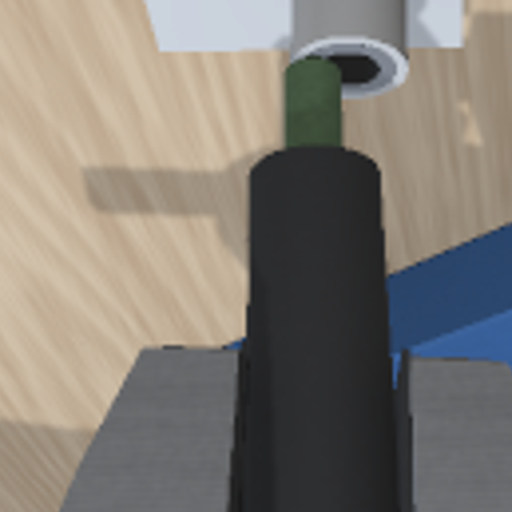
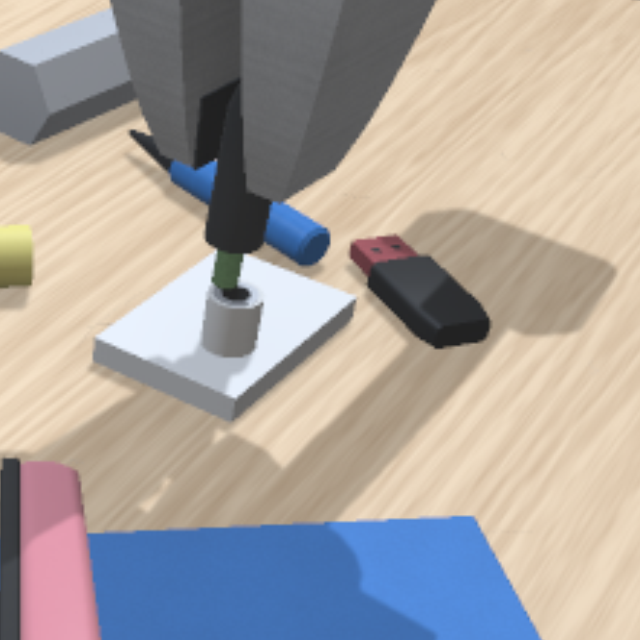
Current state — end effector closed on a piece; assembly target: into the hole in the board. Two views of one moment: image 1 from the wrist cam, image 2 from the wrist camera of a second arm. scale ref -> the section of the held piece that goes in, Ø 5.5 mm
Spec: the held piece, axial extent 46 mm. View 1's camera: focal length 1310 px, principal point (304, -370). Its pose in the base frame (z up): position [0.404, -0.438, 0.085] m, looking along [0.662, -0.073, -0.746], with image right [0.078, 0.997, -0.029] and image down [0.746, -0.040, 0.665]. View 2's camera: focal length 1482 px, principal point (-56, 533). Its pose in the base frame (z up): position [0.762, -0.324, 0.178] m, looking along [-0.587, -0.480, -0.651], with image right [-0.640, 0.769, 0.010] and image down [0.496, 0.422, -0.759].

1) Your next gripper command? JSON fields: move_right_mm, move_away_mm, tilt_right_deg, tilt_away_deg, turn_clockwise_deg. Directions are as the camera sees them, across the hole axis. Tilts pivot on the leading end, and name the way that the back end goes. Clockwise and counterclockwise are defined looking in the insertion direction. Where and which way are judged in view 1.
{"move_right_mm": 3.6, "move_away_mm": 0.8, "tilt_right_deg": -3, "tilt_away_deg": 0, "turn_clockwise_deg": 0}
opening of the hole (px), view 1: (348, 68)
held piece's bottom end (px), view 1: (312, 66)
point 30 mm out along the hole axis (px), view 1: (347, 409)
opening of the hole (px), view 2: (236, 293)
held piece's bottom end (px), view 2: (224, 284)
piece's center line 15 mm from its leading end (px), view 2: (237, 221)
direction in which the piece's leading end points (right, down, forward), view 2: [-0.04, 0.74, 0.67]
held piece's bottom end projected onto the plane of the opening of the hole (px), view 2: (224, 285)
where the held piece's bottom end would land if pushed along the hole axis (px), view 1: (312, 63)
